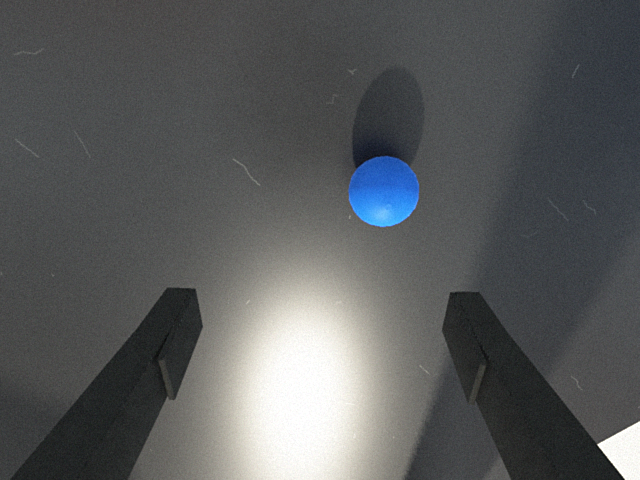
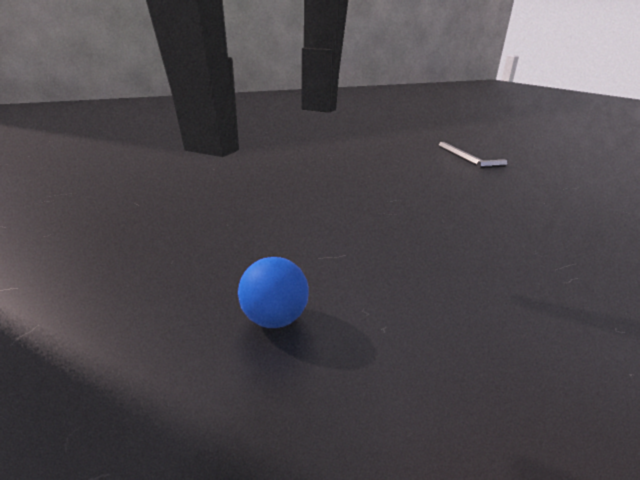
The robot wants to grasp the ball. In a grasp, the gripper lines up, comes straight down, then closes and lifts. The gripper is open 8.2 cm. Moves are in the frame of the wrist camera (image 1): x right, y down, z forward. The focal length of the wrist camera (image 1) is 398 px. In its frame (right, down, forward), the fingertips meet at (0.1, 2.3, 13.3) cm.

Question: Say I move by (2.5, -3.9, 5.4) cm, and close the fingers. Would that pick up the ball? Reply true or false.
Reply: true

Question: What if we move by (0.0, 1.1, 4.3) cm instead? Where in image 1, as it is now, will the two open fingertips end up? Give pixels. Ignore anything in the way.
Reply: (229, 315) and (414, 318)

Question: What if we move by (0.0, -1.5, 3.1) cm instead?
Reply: (222, 258) and (421, 261)

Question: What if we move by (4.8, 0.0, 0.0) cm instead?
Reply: (344, 307) and (590, 311)

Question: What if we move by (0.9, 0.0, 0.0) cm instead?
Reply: (225, 307) and (471, 311)

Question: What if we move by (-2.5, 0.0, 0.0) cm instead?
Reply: (126, 307) and (371, 311)

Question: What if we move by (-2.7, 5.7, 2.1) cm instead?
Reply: (146, 446) and (358, 450)
